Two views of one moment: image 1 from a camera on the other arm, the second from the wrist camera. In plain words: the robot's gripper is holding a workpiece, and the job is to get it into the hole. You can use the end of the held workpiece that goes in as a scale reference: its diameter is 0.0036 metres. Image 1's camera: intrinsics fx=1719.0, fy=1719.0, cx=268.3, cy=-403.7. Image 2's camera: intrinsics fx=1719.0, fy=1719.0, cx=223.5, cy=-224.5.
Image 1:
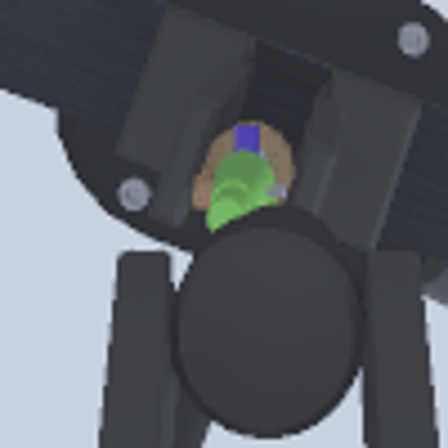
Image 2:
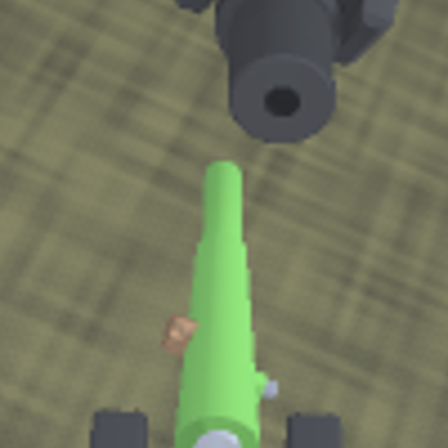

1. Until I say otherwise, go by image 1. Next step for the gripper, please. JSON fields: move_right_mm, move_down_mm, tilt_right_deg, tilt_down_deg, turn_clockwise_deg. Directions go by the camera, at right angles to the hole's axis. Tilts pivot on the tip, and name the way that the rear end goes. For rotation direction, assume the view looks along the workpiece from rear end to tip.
{"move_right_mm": 5.5, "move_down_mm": 2.7, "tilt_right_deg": 1, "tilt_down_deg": -3, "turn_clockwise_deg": 0}
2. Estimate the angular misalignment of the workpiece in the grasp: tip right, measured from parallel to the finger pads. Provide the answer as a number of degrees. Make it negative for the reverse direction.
0
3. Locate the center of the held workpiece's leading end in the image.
(226, 218)
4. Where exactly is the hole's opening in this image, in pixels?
(279, 272)
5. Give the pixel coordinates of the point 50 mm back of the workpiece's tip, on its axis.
(248, 172)
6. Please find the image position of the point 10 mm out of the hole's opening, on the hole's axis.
(284, 252)
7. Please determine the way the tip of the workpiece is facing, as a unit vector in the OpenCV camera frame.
[-0.03, -0.24, -0.97]
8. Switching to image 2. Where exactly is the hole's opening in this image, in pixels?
(282, 102)
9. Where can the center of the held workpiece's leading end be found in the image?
(223, 175)
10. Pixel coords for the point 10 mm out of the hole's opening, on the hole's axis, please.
(284, 161)
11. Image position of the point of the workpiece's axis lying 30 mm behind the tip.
(218, 388)
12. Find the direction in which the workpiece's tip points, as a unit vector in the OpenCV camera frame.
[0.01, -0.37, 0.93]
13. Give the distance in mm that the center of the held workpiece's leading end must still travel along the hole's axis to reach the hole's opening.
11.6 mm
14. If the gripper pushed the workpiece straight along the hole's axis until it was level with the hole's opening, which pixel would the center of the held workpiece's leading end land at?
(224, 106)
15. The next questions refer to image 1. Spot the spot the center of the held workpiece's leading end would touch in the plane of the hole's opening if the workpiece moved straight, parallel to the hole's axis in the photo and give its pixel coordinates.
(216, 239)
